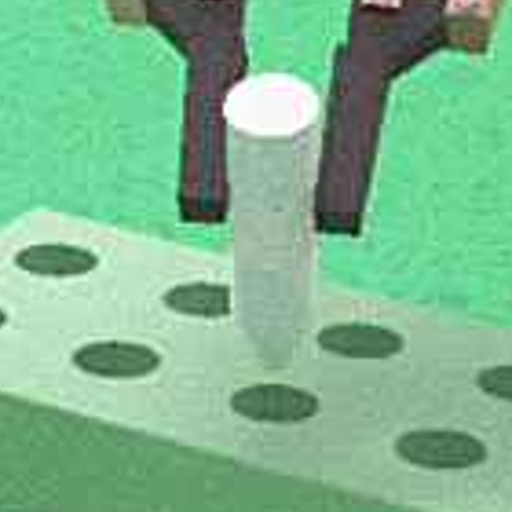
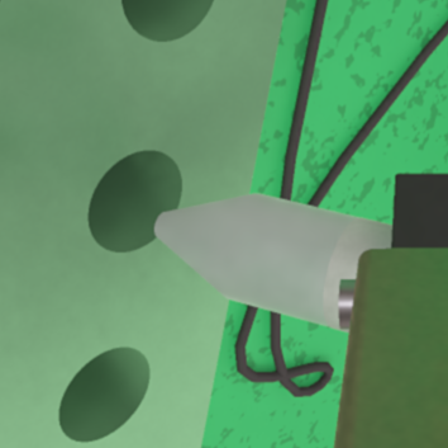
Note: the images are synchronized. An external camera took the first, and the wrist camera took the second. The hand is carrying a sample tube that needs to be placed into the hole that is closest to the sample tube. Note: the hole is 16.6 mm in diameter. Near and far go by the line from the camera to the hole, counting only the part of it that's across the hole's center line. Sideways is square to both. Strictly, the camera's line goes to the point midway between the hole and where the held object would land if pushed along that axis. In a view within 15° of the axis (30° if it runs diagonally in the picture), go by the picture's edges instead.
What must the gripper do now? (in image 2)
Swing the sample tube's rear end 16 degrees down in the image and 13 degrees towards the camera, pivoting on its tip. Shift the sample tube 1 mm up in the image. Then guide it straight in.
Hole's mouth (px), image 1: (275, 403)
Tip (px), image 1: (275, 365)
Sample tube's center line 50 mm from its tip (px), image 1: (272, 151)
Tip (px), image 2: (162, 224)
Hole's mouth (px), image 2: (136, 201)
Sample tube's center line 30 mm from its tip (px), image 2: (347, 272)
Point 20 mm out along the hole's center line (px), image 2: (221, 256)
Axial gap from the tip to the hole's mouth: 7 mm
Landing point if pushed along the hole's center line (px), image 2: (133, 206)
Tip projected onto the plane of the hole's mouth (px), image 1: (273, 401)
